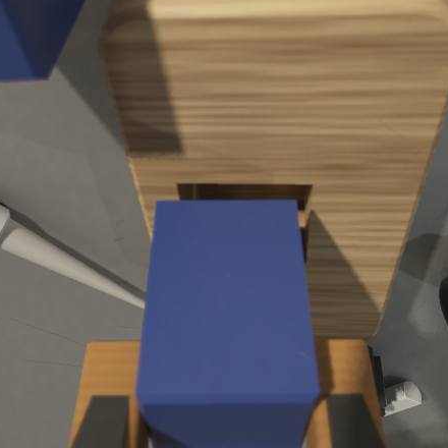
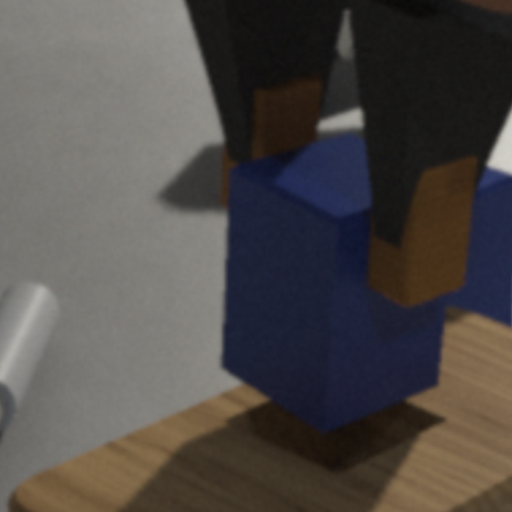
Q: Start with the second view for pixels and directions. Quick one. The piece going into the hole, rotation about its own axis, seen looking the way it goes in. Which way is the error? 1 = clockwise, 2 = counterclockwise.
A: 1

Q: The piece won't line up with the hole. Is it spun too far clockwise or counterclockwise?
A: It's spun 4° too far clockwise.

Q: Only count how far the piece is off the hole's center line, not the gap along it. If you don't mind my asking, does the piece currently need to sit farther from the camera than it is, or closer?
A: closer

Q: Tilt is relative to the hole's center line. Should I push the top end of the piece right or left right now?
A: Left

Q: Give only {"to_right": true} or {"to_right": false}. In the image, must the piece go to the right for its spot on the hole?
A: {"to_right": true}

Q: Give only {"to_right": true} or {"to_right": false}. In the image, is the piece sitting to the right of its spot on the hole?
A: {"to_right": false}

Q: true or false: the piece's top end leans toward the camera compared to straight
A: true

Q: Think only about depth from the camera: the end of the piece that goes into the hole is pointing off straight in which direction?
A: Away from the camera

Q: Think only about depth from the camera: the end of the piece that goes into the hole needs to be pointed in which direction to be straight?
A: Toward the camera
